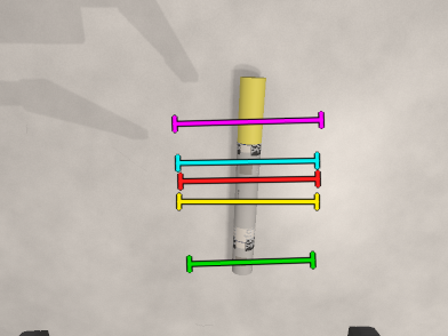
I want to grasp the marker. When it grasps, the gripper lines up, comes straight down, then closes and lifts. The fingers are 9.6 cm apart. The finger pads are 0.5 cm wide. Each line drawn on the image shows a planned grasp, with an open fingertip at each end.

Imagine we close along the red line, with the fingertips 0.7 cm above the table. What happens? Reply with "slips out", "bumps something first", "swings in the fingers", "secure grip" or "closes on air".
secure grip
